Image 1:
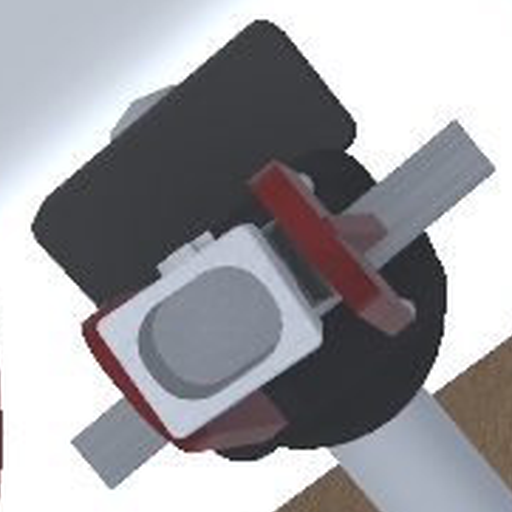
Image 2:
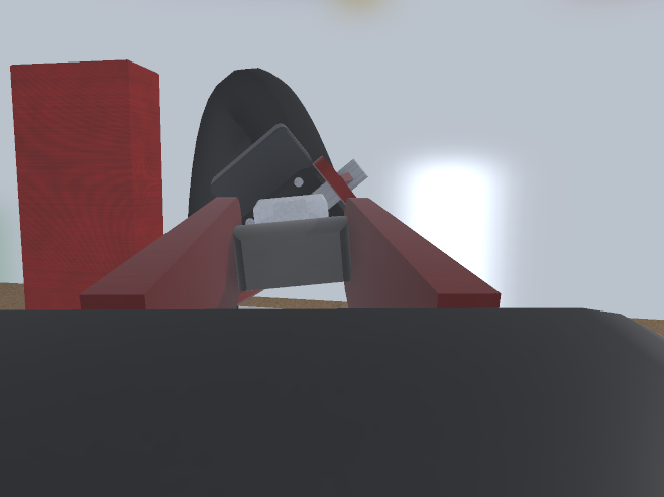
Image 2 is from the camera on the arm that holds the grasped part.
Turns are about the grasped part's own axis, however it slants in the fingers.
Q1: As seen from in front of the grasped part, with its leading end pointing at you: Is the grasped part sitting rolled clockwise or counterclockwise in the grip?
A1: clockwise
